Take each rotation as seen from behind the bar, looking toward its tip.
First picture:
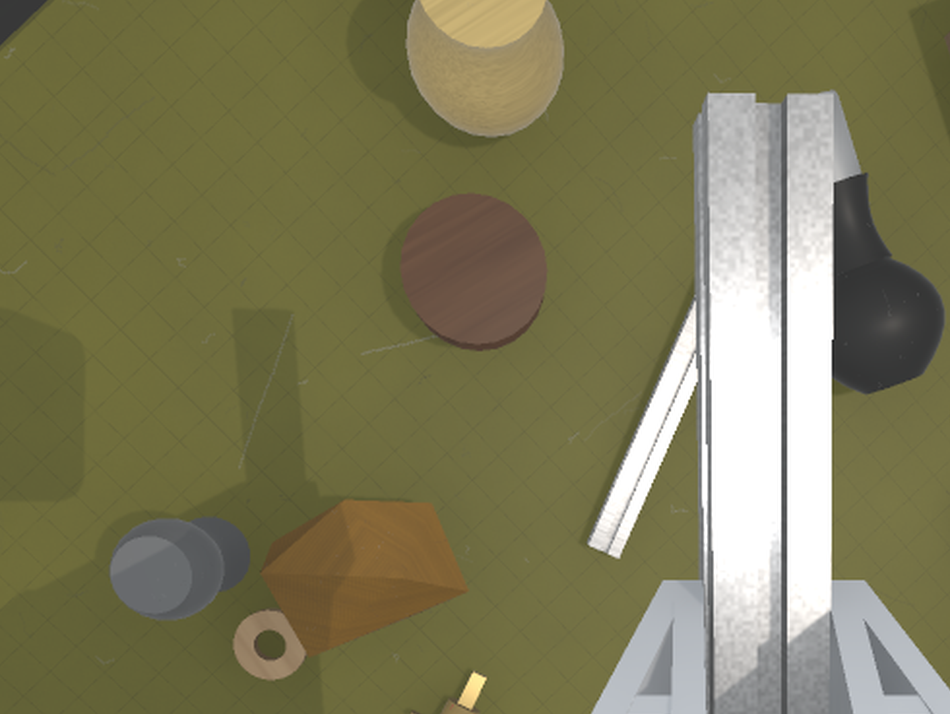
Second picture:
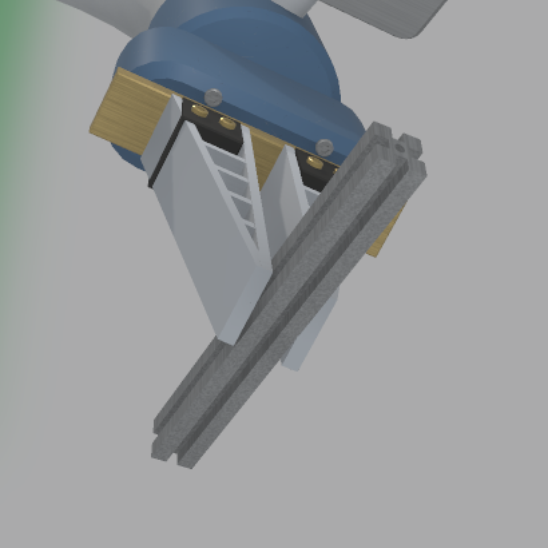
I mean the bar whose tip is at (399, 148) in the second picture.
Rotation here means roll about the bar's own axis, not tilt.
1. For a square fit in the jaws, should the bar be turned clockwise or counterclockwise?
Counterclockwise

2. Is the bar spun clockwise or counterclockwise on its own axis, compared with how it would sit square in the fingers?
Clockwise
